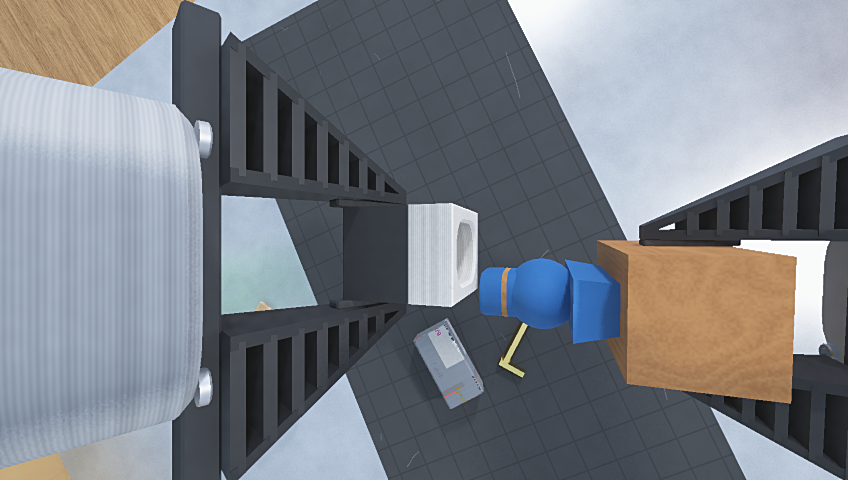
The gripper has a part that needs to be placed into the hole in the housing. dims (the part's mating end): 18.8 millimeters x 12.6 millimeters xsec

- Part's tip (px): [484, 289]
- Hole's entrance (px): [467, 252]
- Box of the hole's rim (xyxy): [457, 222, 475, 284]
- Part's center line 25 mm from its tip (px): [574, 294]
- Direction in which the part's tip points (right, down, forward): [-0.94, 0.00, 0.33]
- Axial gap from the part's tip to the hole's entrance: 1.1 mm
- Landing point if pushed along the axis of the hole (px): [481, 289]
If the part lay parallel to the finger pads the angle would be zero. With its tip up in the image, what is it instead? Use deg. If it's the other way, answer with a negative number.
0
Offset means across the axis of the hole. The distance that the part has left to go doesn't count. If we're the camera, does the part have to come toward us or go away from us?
toward us
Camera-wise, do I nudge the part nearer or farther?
nearer
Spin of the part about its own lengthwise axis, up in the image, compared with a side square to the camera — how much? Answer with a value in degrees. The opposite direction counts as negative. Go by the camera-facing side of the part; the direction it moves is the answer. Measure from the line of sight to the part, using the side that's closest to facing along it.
-12
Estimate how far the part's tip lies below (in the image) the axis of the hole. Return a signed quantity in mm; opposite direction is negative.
10.0
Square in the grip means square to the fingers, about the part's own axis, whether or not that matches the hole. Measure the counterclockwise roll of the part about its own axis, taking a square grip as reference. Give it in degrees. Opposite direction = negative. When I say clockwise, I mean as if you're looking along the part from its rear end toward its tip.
0
